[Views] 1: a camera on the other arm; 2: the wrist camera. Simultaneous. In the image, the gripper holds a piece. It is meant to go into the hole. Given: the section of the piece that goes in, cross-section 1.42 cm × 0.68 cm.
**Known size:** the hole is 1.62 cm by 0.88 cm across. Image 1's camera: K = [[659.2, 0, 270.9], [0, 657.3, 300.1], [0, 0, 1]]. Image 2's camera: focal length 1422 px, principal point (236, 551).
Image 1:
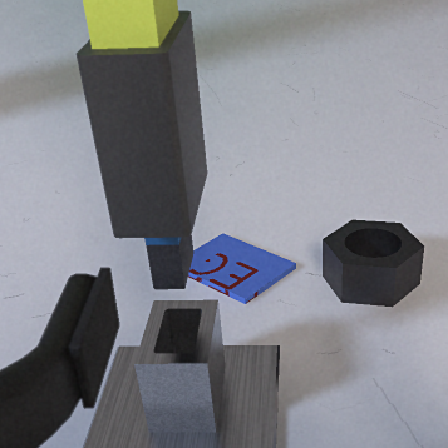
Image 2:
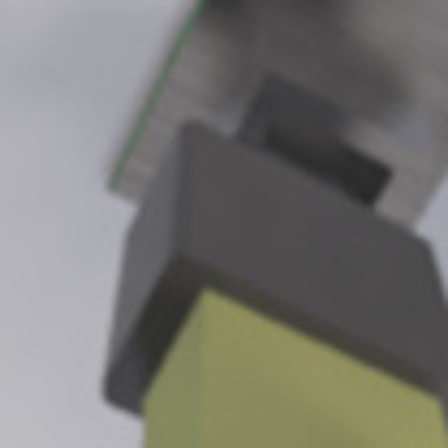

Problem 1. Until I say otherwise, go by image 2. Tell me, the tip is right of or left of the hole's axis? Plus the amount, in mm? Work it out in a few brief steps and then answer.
Tip at (274, 184), hole at (321, 171)
Gap along the axis ≈ 11.3 mm
Pushed straight in, it lands at (272, 150)
Its miss has a component of 46.5 px left
Scale that way ≈ 8.36 px/mm
Offset = 46.5 / 8.36 = 5.6 mm
Answer: Left, 5.6 mm

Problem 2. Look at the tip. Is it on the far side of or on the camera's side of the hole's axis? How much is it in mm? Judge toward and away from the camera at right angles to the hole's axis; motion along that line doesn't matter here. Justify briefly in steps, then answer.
Image 2: tip at (274, 184), hole at (321, 171)
Image 1: tip at (174, 271), hole at (178, 330)
Let g be the gap along the axis, d the offset away from image 2's camera, and s the offset to the right in image 2
s ≈ -5.6 mm
In image 2 it looks 0.5 mm out along the axis: 0.34 g + 0.94 d + 0.04 s = 0.5
In image 1 it looks 12.9 mm out along the axis: 0.79 g - 0.22 d - 0.57 s = 12.9
Solving: g = 11.4 mm, d = -3.3 mm
Answer: Camera's side, 3.3 mm
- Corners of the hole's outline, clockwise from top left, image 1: (165, 308), (202, 308), (193, 353), (152, 353)
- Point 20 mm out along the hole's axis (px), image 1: (167, 254)
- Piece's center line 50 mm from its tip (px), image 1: (139, 36)
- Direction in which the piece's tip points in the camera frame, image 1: [0.04, 0.81, 0.59]
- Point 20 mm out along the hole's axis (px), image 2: (331, 234)
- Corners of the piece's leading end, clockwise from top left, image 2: (235, 131), (341, 185), (312, 234), (208, 182)
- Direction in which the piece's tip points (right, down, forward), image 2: [-0.01, -0.57, 0.82]
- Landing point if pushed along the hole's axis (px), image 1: (180, 312)
